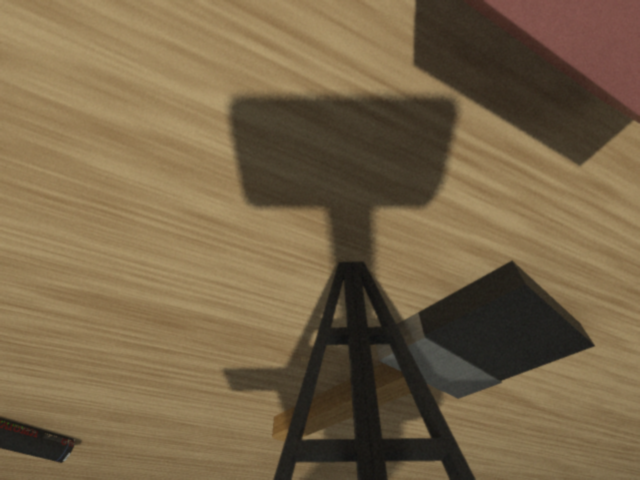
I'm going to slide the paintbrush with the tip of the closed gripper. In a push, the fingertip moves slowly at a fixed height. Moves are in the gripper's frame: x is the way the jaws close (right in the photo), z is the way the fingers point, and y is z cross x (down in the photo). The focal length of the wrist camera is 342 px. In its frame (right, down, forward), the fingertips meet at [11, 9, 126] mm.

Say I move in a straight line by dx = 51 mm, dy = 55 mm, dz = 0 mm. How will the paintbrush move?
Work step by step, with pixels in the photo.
The push goes from [351, 265] to [453, 342].
In the photo, it goes mostly right.
The center of mass is at [421, 367].
The push's line passes above the center of mass.
Pushing right, above the center of mass, turns it clockwise.
Answer: It slides, and turns clockwise by about 15° (seen from above).

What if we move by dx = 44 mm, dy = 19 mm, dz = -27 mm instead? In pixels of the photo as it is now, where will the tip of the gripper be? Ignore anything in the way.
[481, 358]
